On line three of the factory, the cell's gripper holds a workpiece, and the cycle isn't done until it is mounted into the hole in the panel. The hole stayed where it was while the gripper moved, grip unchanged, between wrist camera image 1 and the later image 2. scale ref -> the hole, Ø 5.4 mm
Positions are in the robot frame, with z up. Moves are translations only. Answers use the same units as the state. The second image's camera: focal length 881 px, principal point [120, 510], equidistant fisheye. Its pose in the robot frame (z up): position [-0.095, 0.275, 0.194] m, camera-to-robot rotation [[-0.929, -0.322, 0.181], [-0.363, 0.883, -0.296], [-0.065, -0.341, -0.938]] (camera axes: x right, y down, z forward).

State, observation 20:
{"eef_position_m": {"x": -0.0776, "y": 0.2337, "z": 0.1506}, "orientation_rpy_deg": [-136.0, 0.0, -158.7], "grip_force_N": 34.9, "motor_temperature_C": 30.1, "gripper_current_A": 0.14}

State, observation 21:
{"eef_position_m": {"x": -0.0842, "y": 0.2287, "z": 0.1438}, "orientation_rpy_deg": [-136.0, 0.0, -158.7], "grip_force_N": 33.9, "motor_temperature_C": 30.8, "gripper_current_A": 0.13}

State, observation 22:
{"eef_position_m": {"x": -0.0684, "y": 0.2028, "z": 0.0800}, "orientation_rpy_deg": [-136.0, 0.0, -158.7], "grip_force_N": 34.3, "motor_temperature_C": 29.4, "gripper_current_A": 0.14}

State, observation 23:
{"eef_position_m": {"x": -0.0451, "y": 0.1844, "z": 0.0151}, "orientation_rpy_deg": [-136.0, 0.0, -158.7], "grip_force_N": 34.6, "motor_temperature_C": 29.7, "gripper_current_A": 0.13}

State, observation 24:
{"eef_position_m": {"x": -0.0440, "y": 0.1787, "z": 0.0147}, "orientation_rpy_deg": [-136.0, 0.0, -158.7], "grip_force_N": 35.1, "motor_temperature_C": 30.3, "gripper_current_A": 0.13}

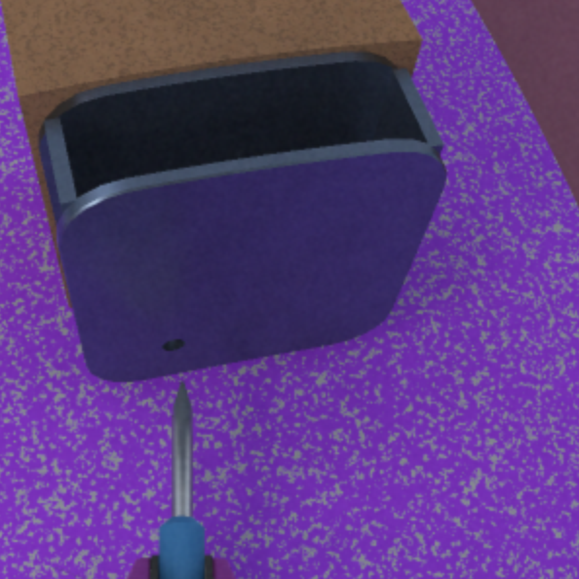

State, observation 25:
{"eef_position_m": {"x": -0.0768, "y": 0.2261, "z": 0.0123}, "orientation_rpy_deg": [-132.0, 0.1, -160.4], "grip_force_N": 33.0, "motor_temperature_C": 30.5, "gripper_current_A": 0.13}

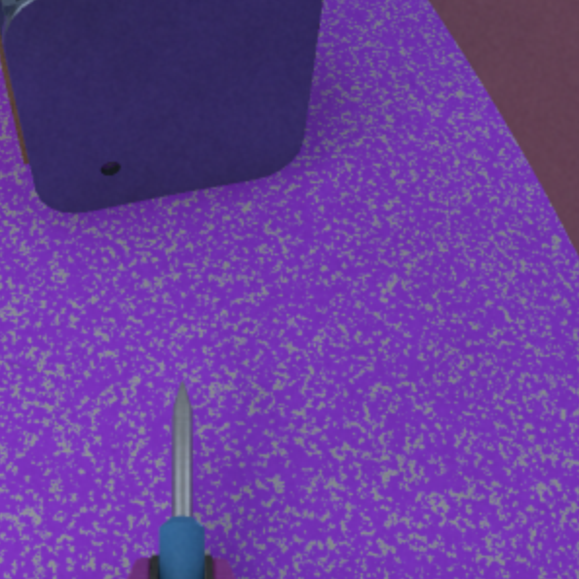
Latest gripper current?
0.13 A
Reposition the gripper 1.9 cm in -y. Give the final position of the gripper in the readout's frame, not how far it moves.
{"x": -0.0768, "y": 0.2071, "z": 0.0123}
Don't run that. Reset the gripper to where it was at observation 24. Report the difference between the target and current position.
{"x": 0.0328, "y": -0.0474, "z": 0.0024}
